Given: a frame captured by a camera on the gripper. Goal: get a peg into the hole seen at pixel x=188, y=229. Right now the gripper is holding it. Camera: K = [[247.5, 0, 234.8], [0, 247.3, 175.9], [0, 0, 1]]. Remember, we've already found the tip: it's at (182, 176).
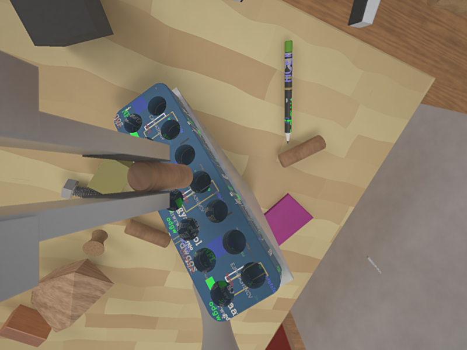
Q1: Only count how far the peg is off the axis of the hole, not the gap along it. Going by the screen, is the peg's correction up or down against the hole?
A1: The correction is down on the screen.

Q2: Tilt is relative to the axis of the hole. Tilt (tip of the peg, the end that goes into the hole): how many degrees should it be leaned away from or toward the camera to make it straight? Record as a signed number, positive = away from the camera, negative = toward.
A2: -2°

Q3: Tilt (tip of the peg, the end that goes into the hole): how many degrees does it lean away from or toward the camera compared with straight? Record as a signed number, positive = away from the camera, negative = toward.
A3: 2°

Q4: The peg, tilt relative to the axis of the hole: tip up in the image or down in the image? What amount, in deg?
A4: up, 9°

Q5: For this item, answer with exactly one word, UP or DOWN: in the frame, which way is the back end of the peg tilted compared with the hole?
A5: DOWN

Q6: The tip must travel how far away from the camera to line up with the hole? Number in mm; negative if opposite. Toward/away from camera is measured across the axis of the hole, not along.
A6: -4.4

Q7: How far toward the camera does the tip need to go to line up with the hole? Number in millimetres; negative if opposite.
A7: 4.4
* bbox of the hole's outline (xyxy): [177, 217, 199, 240]
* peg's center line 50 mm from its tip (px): (141, 176)
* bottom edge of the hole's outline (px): (186, 240)
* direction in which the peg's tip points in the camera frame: [0.21, 0.00, 0.98]
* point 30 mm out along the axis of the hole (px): (168, 231)
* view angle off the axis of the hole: 24°
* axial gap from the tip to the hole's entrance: 12.1 mm
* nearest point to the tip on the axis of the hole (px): (181, 229)
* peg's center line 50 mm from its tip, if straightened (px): (140, 161)
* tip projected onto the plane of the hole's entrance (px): (189, 178)
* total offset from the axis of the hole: 37.3 mm
